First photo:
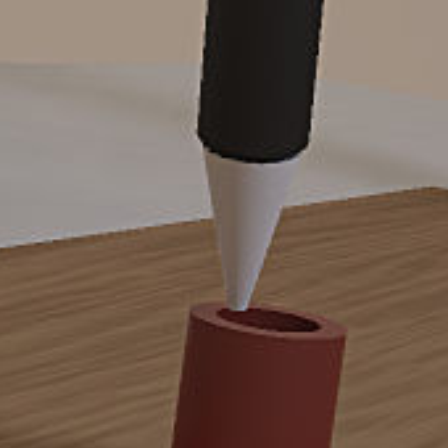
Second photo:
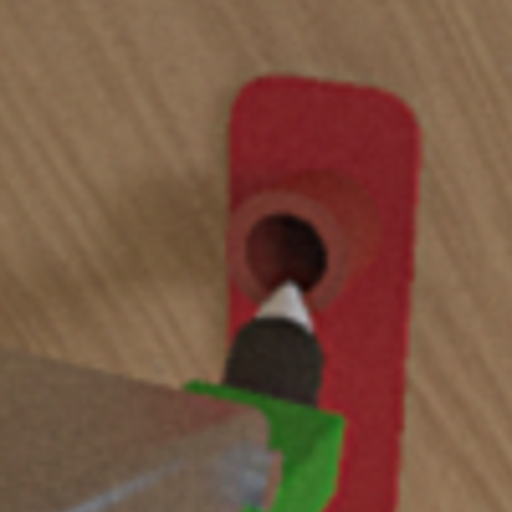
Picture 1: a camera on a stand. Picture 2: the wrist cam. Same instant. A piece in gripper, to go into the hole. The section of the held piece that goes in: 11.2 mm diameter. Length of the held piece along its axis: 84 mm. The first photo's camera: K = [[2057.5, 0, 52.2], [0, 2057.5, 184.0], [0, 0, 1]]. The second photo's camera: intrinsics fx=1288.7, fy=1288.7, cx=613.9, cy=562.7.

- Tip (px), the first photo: x=237, y=306
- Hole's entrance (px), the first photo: x=268, y=319
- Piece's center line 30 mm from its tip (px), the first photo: x=260, y=58
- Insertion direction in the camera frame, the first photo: [-0.12, 0.98, 0.14]
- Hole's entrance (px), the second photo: x=286, y=255
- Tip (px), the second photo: x=289, y=292
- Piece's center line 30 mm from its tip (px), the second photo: x=271, y=389
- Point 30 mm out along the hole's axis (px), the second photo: x=218, y=304
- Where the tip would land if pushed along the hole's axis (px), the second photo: x=292, y=289
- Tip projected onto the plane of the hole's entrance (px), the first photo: x=235, y=320
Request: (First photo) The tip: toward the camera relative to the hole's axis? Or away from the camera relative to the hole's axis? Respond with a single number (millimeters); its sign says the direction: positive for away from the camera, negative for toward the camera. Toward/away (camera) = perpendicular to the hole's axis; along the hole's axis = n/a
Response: -3
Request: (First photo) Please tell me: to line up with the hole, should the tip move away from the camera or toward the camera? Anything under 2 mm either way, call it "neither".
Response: Away
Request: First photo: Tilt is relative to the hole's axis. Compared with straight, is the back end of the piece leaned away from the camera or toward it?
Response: Toward the camera
